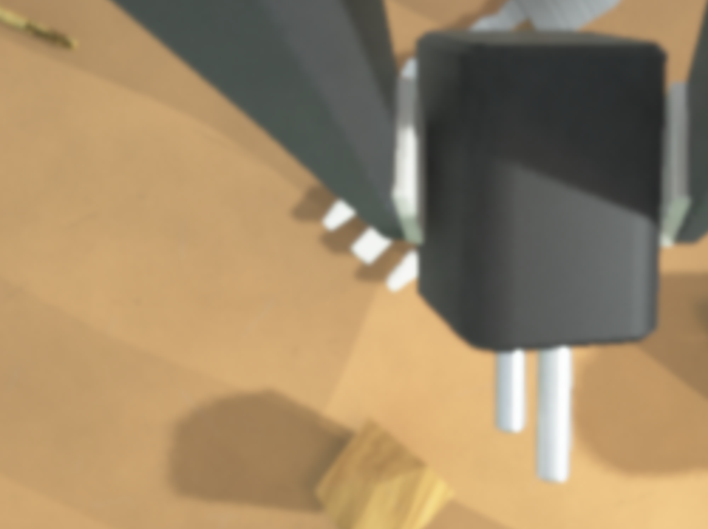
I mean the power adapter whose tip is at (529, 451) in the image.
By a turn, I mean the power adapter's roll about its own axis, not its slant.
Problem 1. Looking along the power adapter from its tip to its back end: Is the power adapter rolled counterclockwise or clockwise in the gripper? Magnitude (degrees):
18 degrees clockwise
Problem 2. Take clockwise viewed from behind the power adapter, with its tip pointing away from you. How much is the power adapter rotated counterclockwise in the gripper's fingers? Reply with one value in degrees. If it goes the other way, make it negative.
18
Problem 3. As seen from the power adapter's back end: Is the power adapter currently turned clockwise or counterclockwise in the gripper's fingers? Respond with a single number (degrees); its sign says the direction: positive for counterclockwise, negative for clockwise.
18
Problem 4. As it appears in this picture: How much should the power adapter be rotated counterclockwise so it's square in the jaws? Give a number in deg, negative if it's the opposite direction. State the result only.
-18
